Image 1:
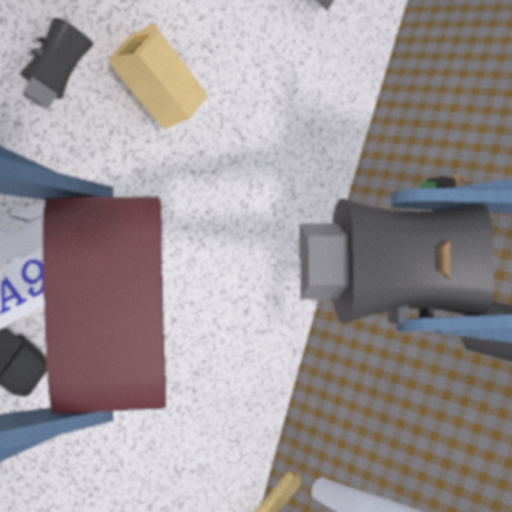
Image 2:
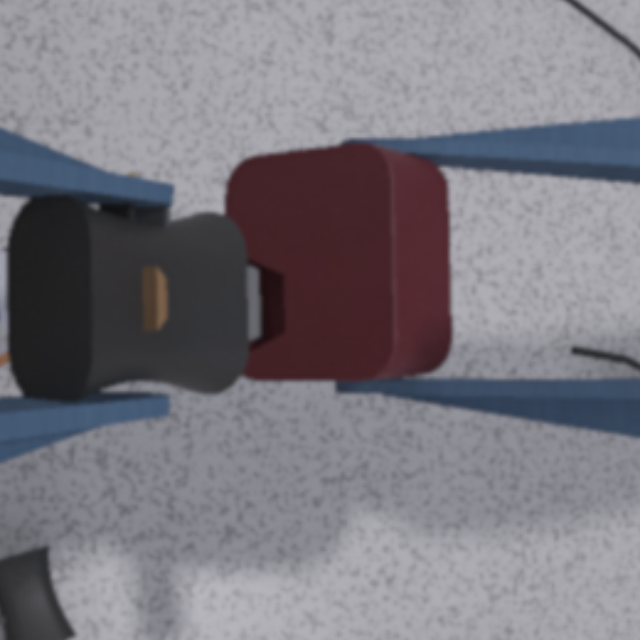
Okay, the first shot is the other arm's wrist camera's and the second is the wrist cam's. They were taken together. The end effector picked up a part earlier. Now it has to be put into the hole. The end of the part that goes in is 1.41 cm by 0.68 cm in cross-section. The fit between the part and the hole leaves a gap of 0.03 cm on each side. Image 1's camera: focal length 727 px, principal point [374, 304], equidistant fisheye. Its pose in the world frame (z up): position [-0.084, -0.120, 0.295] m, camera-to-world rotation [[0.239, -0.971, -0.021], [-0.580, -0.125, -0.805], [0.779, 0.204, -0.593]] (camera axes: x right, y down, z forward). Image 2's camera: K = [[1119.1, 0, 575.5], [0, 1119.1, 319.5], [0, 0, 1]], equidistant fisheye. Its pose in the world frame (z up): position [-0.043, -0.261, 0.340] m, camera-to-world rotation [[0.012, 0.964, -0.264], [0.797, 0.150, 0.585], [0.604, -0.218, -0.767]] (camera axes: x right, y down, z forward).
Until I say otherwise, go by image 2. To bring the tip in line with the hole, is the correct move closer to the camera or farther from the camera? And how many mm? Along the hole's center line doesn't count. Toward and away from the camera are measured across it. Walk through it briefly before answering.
Image 2: tip at [238, 303], hole at [264, 304]
Image 1: tip at [304, 261], hole at [156, 269]
Let g be the gap along the axis, d the offset away from image 2's camera, and s the offset downward in image 2
s ≈ 0.0 mm
In image 2 it looks 3.4 mm out along the axis: 0.57 g + 0.82 d = 3.4
In image 1 it looks 26.0 mm out along the axis: 1.0 g - 0.05 d = 26.0
Solving: g = 25.3 mm, d = -13.5 mm
Answer: farther, 13.5 mm
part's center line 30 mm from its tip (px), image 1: [457, 259]
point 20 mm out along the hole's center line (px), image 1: [259, 267]
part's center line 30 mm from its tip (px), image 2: [75, 300]
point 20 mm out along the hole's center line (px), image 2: [183, 302]
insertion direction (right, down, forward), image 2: [0.33, 0.00, 0.94]
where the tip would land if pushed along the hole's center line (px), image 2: [340, 306]
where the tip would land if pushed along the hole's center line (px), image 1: [159, 263]
